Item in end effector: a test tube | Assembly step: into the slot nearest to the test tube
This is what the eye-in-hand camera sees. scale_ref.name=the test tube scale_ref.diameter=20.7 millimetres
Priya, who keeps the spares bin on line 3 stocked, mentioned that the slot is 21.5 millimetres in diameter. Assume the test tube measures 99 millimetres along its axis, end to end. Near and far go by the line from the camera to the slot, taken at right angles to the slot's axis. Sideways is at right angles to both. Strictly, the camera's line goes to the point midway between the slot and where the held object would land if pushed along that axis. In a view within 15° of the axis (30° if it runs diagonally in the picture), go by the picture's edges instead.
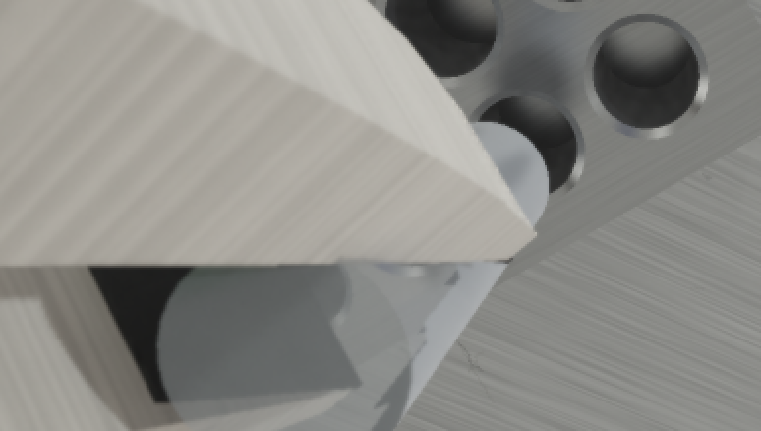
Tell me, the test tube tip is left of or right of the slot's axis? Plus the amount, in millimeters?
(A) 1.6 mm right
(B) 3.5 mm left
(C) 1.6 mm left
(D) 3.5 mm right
B
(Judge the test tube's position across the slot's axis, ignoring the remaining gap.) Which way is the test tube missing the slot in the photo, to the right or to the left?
It's missing it to the left.
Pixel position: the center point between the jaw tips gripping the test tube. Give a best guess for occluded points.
[399, 265]
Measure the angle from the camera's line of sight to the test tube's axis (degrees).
13.0 deg
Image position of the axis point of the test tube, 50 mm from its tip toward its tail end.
[420, 243]
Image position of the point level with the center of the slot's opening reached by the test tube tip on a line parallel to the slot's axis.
[514, 128]
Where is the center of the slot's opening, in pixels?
[523, 150]
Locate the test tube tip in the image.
[488, 183]
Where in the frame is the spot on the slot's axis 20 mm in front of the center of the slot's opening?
[513, 177]
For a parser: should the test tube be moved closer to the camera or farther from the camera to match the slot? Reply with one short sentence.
It should be moved farther from the camera.
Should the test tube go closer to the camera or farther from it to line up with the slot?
Farther
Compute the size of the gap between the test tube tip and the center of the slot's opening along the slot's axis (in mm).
39.9 mm
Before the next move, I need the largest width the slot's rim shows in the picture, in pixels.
108 px
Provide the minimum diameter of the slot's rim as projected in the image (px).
101 px
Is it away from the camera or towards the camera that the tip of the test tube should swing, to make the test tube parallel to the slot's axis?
Towards
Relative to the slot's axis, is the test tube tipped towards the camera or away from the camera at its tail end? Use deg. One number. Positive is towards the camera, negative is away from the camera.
5.9
